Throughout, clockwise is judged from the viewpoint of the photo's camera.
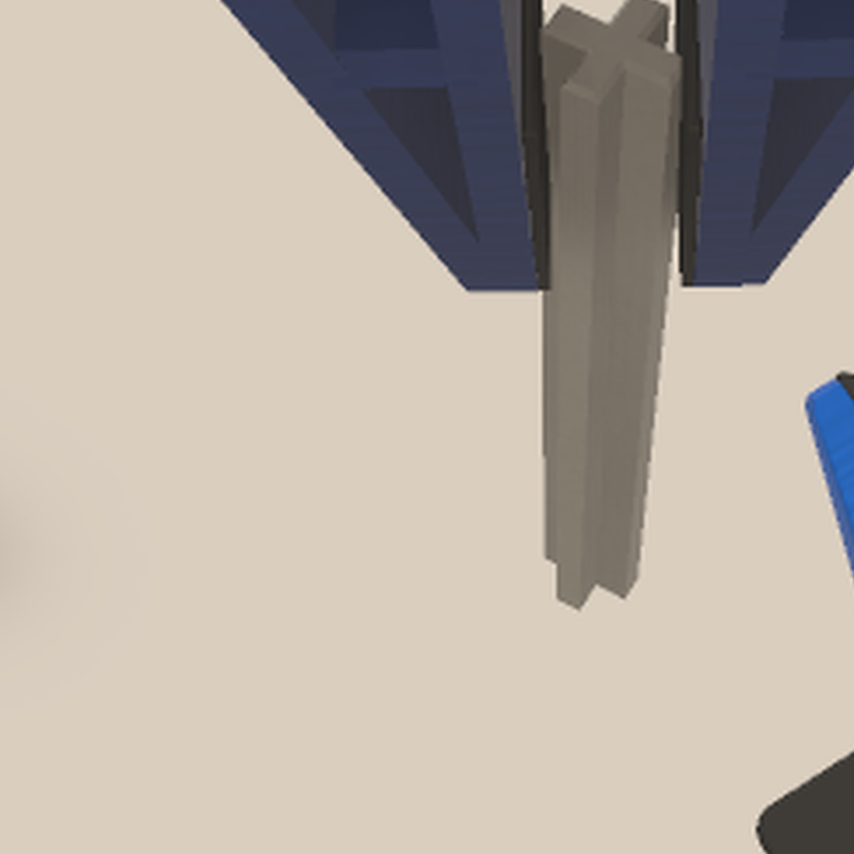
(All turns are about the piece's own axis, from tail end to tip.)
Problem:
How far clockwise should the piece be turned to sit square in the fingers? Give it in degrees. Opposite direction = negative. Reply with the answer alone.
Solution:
-30
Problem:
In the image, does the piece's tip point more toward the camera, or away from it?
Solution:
away
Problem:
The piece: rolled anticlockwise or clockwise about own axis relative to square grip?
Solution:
clockwise
